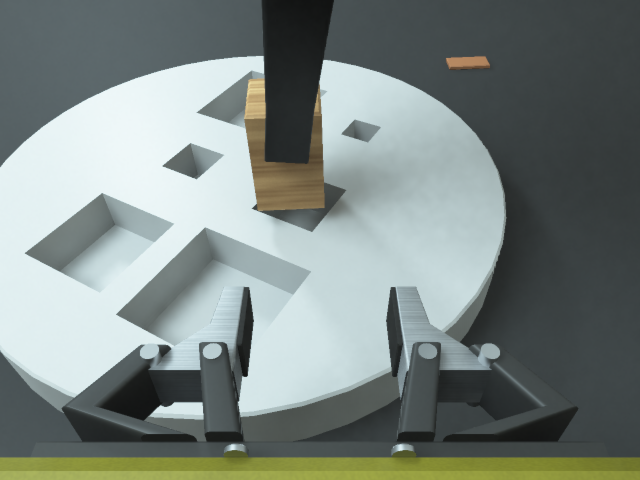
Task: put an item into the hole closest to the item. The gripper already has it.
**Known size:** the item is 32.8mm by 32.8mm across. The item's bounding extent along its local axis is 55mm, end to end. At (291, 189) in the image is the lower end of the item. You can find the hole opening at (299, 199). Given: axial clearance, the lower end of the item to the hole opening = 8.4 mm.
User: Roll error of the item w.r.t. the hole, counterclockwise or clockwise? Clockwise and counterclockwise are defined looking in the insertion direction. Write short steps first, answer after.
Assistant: Across its tip, its midline runs from (261, 190) to (321, 188)
Matched to the hole, that would run from (266, 180) to (317, 198)
So it's rolled about 32° counterclockwise
Answer: Counterclockwise
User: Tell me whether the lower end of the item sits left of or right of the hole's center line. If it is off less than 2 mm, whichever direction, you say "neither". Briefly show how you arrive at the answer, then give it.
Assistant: Tip at (291, 189), hole at (299, 199)
Gap along the axis ≈ 8.4 mm
Pushed straight in, it lands at (292, 202)
Its miss has a component of 7.4 px left
Scale that way ≈ 1.9 px/mm
Offset = 7.4 / 1.9 = 3.9 mm
Answer: Left
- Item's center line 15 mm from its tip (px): (289, 166)
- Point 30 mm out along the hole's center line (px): (296, 152)
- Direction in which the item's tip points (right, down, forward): [0.03, 0.70, 0.71]
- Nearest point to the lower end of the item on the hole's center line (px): (298, 186)
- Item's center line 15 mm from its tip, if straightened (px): (289, 166)
